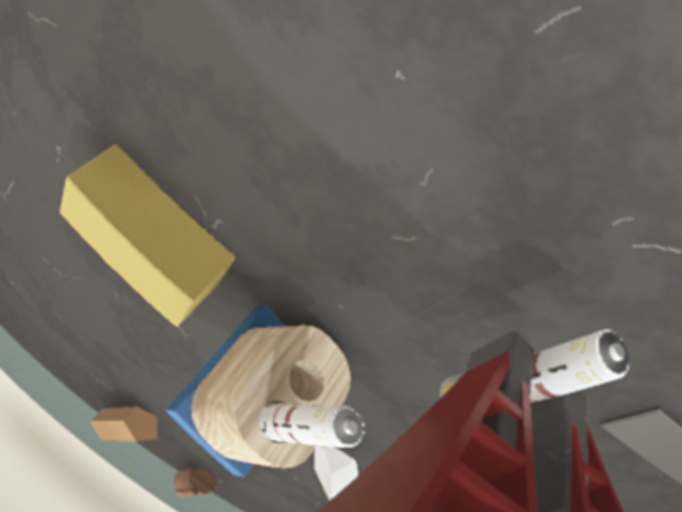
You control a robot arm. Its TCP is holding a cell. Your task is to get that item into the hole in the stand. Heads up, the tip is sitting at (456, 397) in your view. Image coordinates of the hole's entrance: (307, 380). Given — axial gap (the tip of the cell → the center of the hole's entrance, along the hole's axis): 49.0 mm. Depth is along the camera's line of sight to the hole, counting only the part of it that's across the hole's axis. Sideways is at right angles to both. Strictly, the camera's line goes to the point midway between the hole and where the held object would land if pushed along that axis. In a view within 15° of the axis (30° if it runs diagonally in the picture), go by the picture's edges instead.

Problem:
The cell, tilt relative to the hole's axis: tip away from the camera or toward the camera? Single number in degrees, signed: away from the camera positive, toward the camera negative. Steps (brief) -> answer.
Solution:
If it were straight, the cell would be seen about 52° from end-on
It's seen about 45° from end-on
Its rear end leans 52 - 45 = 7° toward the camera, so its tip points away from the camera
So: 7
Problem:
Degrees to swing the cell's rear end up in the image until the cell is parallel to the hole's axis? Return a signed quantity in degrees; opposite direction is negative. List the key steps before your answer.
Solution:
Tip at (456, 397)
30 mm back along its center line: (557, 370)
If it were straight, that would be at (572, 383)
The difference has a component of 15.3 px up in the image
At about 4.46 px/mm, that's 15.3 / 4.46 = 3.4 mm
Its rear end leans asin(3.4 / 30) = 7° that way, so its tip points down in the image
So: -7
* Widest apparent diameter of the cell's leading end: 41 px
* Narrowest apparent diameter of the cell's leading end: 31 px
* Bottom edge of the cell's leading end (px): (460, 416)
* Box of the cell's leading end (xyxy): [439, 377, 472, 417]
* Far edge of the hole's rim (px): (323, 381)
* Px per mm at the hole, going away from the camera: 2.8
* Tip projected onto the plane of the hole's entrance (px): (312, 400)
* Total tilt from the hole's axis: 10°
